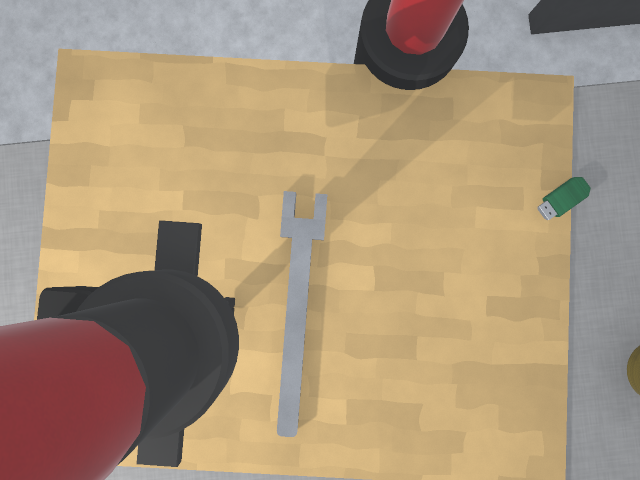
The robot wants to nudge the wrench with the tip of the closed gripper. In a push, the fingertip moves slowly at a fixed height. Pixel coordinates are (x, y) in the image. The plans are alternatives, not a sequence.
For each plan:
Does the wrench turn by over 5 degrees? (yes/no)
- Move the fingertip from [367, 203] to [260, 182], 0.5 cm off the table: yes
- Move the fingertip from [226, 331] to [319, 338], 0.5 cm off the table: yes
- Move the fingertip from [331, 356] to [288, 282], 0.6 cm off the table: no
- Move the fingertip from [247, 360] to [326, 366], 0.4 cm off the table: yes
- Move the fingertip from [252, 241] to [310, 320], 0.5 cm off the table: no
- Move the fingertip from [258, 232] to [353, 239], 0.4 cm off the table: yes
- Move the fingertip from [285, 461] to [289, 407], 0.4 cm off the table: no
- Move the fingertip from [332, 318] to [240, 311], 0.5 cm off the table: yes
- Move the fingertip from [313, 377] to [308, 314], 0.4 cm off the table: no
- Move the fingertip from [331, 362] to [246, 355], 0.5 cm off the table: yes
